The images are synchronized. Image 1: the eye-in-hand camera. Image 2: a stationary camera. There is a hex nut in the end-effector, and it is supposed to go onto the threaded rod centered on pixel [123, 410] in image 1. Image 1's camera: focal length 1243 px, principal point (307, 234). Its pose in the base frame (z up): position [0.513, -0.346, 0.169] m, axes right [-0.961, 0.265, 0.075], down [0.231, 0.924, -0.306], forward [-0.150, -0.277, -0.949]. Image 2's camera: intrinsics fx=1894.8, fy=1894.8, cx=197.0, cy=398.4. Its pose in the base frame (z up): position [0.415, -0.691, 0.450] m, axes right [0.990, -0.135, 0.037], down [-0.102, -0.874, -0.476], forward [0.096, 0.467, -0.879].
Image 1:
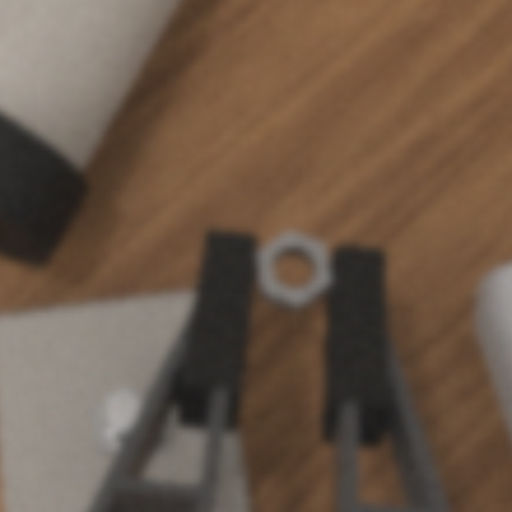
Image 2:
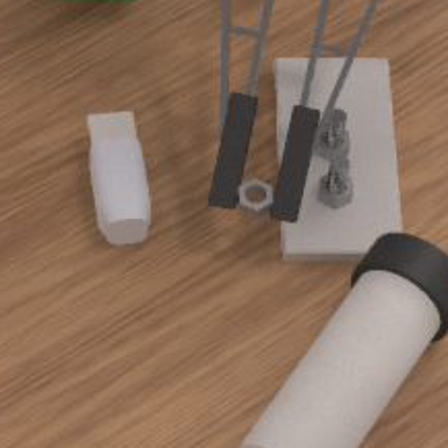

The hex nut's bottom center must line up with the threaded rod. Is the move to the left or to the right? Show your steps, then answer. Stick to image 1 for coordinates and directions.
Bottom at (291, 277), threaded rod at (123, 410)
Gap along the axis ≈ 1.1 mm
Pushed straight on, it lands at (291, 279)
Its miss has a component of 164.5 px to the right
Scale that way ≈ 7.12 px/mm
Offset = 164.5 / 7.12 = 23.1 mm
So: left
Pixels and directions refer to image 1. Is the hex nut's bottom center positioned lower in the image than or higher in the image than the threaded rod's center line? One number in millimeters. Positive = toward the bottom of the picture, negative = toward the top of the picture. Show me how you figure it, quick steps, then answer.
Bottom at (291, 277), threaded rod at (123, 410)
Gap along the axis ≈ 1.1 mm
Pushed straight on, it lands at (291, 279)
Its miss has a component of 133.3 px toward the top of the picture
Scale that way ≈ 6.95 px/mm
Offset = 133.3 / 6.95 = 19.2 mm
So: -19.2
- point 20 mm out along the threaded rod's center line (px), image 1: (112, 382)
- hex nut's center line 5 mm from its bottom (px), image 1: (294, 267)
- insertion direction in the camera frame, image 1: [-0.07, 0.31, 0.95]
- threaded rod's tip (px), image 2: (340, 163)
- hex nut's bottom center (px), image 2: (254, 204)
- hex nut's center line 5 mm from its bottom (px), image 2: (255, 194)
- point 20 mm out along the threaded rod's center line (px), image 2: (347, 121)
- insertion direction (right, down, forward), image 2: [-0.04, 0.48, 0.88]
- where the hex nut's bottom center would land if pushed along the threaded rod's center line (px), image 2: (254, 206)
